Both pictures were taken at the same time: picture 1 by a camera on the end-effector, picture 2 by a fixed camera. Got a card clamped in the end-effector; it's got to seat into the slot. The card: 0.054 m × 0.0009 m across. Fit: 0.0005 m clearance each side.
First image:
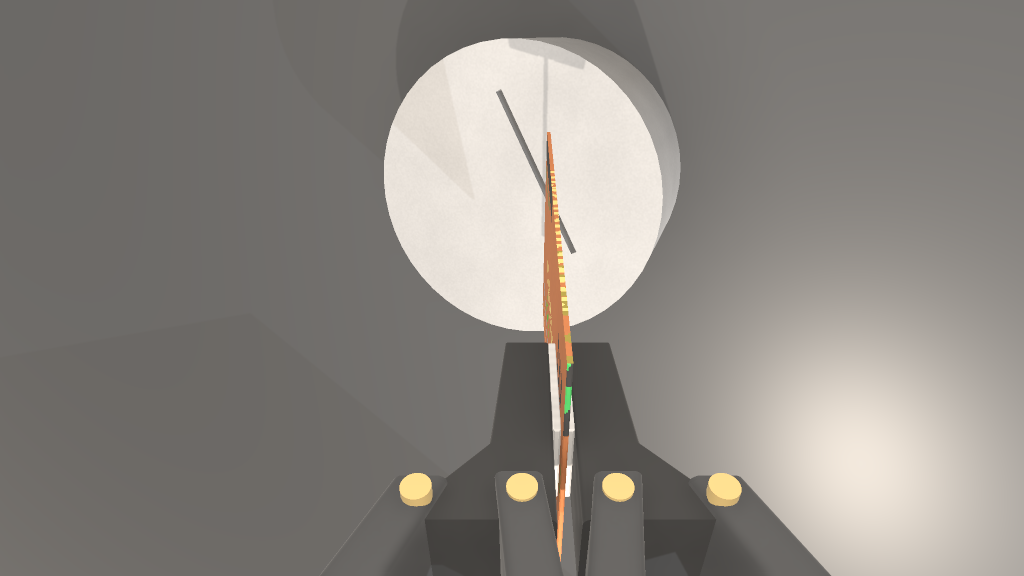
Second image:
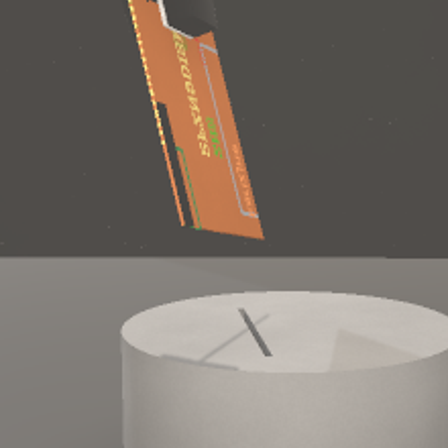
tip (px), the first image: [546, 225]
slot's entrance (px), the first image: [537, 173]
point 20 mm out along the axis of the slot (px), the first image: [514, 187]
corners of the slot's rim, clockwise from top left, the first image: [496, 93], [501, 90], [575, 250], [570, 252]
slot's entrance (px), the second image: [253, 330]
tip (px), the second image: [225, 233]
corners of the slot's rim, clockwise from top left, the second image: [237, 309], [244, 309], [272, 356], [265, 356]
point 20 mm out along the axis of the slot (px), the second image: [253, 259]
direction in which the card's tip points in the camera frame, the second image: [0.23, 0.95, -0.20]
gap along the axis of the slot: 25.4 mm
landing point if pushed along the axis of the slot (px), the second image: [226, 321]
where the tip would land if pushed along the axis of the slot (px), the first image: [570, 203]
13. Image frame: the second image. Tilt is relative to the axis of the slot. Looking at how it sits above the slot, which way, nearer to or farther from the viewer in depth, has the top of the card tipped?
Away from the viewer
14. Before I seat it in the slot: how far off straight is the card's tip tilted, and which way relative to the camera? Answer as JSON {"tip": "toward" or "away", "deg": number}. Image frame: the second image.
{"tip": "toward", "deg": 19.8}
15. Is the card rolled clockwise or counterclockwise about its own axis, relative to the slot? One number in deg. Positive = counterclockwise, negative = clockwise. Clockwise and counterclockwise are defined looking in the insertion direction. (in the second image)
-29.5
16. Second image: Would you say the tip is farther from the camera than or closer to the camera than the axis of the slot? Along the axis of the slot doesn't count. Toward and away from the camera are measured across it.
farther
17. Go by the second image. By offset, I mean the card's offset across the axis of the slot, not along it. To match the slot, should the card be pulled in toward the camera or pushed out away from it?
Pulled in
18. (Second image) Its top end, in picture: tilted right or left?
left
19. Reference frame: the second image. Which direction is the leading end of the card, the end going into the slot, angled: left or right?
right
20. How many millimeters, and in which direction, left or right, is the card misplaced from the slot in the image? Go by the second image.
7.6 mm, left
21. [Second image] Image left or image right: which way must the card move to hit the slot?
Image right
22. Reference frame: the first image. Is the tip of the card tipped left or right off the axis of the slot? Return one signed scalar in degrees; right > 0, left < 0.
-19.0
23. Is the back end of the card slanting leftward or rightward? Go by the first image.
It slants rightward.
